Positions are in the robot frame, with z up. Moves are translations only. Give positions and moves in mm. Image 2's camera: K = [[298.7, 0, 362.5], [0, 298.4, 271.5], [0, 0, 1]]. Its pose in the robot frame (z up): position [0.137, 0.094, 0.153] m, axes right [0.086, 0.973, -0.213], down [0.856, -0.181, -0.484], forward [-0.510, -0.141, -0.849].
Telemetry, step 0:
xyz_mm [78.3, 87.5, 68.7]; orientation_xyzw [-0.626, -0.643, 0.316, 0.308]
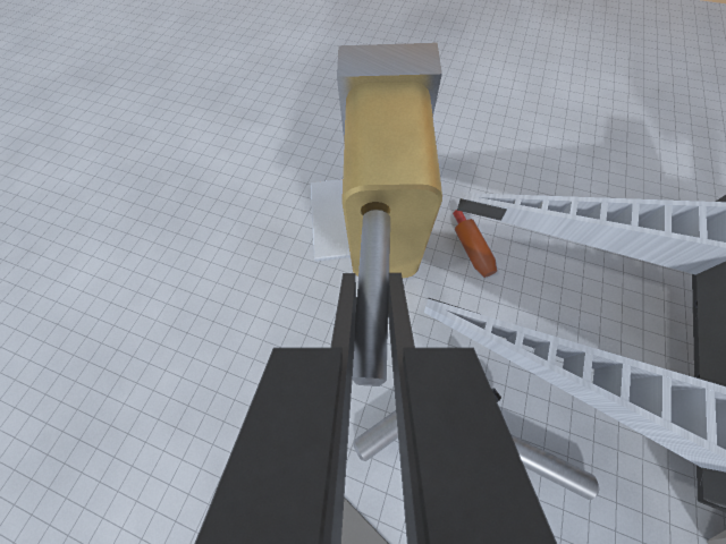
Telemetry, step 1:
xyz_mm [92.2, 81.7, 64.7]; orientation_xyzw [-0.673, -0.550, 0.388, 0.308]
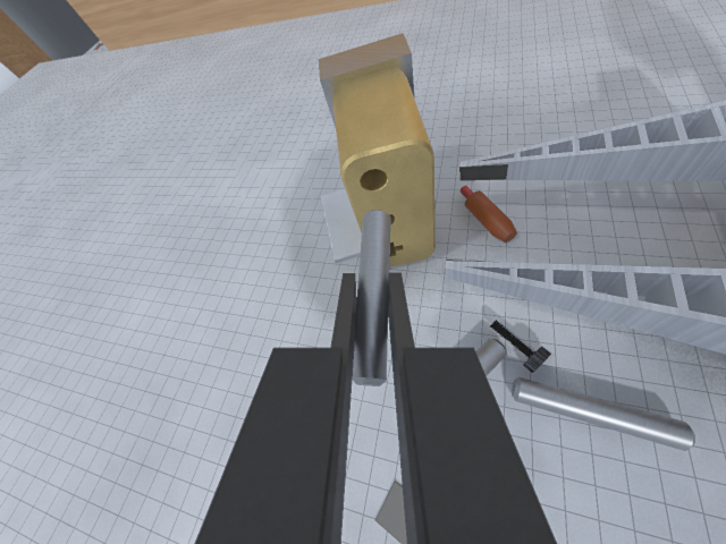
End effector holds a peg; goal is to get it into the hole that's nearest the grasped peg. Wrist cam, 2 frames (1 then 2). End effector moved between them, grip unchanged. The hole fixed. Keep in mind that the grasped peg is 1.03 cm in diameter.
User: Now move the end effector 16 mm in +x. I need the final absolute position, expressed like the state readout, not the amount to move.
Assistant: [108.2, 81.7, 64.7]

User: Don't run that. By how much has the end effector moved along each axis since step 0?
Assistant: [13.9, -5.8, -4.0]

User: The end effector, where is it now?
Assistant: [92.2, 81.7, 64.7]

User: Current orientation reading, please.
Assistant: [-0.673, -0.550, 0.388, 0.308]
